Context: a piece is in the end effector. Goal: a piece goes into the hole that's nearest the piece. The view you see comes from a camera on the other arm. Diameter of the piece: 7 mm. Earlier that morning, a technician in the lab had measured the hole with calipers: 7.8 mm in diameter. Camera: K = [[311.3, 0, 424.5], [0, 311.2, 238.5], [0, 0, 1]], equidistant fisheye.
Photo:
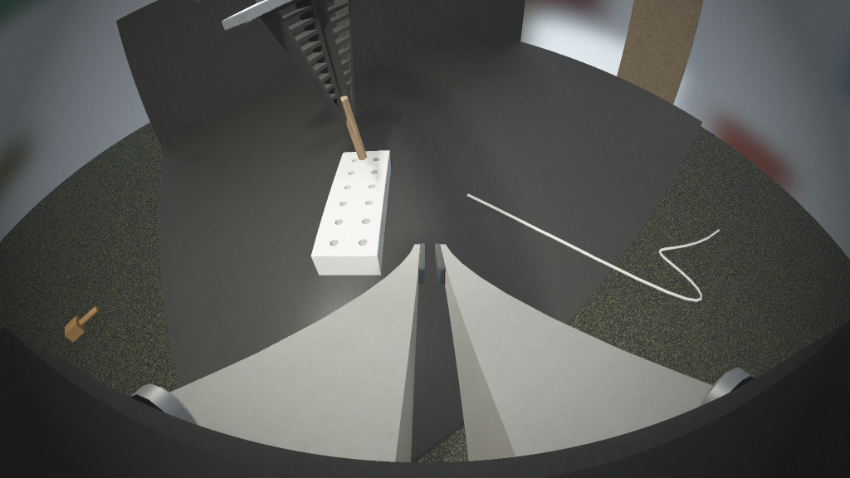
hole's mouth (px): (365, 221)
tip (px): (363, 158)
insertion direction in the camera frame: [0.00, 0.68, 0.74]
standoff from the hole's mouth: 0.069 m
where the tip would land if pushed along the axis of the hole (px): (372, 220)
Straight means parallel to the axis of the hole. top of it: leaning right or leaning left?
left
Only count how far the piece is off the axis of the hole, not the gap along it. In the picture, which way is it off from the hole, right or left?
right
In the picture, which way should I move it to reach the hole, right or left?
left
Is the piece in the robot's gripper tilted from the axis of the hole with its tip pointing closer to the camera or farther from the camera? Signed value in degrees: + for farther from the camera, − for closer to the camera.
4
